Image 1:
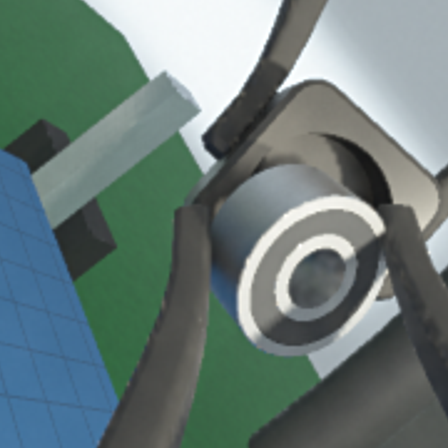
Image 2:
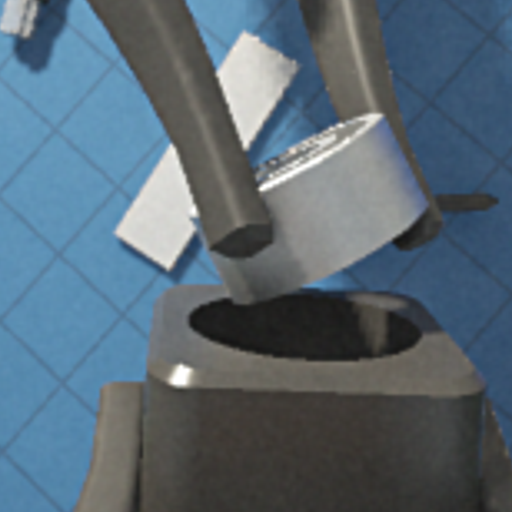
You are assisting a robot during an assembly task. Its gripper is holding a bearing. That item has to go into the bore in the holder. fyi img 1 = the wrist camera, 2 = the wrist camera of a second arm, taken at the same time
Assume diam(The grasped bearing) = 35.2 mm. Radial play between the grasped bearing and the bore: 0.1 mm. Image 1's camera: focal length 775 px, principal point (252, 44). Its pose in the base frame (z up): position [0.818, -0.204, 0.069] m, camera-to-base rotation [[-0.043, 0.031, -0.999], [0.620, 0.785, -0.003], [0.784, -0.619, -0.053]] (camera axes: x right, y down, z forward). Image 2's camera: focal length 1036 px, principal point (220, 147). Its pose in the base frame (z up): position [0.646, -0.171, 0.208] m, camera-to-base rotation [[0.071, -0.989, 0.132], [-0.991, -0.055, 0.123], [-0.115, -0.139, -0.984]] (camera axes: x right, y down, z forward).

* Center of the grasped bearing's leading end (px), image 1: (278, 240)
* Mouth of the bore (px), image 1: (319, 210)
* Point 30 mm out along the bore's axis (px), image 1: (355, 223)
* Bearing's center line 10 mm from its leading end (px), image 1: (302, 263)
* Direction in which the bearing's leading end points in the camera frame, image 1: [-0.46, -0.27, 0.85]
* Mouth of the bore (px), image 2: (303, 323)
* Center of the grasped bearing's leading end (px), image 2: (327, 249)
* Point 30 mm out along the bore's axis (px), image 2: (314, 126)
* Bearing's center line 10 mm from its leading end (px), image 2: (299, 194)
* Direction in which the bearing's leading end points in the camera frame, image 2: [0.46, 0.89, 0.06]
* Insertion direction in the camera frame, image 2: [-0.05, 0.99, 0.11]
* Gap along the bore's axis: 0.0092 m
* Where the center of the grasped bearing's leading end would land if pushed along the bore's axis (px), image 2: (324, 305)
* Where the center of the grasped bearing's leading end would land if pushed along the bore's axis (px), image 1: (271, 235)
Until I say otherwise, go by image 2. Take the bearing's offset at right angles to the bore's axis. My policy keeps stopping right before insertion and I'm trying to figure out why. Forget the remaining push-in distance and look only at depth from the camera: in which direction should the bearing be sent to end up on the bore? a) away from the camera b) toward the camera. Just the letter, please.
b
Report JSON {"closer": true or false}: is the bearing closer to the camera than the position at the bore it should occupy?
{"closer": false}
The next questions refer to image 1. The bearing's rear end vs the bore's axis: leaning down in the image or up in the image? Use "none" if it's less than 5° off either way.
Down
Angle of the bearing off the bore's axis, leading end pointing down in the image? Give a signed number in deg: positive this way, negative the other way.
-22
